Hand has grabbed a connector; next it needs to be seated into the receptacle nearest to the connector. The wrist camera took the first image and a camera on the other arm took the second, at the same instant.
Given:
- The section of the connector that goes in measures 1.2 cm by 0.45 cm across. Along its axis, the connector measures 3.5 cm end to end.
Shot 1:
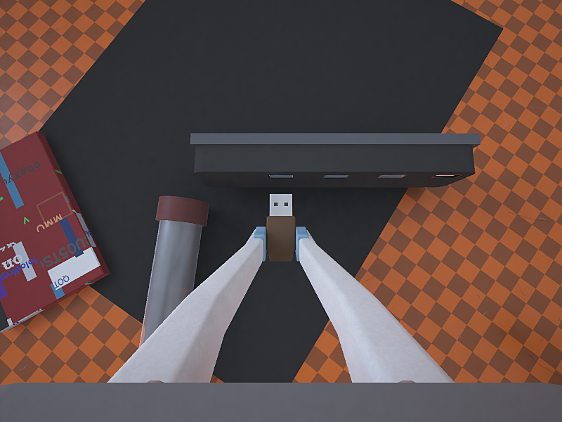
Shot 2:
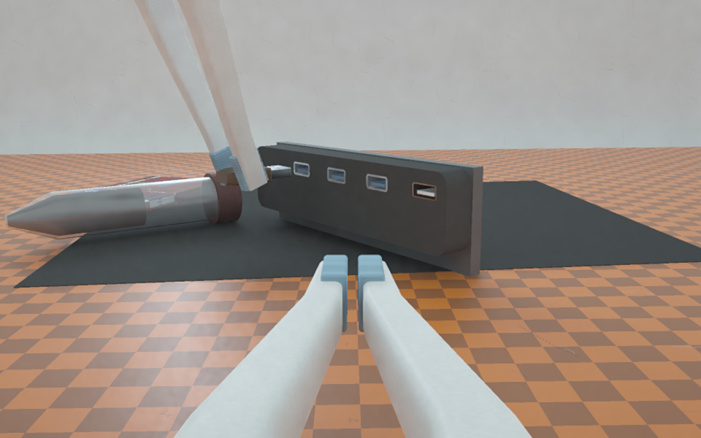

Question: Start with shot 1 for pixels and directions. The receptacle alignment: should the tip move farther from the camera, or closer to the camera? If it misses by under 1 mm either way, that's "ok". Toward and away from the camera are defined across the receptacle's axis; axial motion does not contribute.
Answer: ok
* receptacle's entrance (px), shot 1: [281, 176]
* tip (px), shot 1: [281, 194]
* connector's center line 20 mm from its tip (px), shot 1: [281, 232]
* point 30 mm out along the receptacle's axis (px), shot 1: [281, 232]
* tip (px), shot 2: [284, 171]
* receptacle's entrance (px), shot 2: [301, 169]
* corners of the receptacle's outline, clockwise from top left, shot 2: [294, 163], [308, 165], [308, 175], [294, 172]
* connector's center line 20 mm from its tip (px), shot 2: [249, 174]
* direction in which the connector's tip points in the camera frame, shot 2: [0.78, -0.14, 0.61]
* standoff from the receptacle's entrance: 10 mm
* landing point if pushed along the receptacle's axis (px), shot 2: [301, 169]
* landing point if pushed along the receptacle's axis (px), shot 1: [281, 176]
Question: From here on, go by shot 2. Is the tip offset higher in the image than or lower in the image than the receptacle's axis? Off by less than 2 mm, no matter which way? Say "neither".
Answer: neither
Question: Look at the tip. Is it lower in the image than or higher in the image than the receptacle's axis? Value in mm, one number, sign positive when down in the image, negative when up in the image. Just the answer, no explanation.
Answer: 0
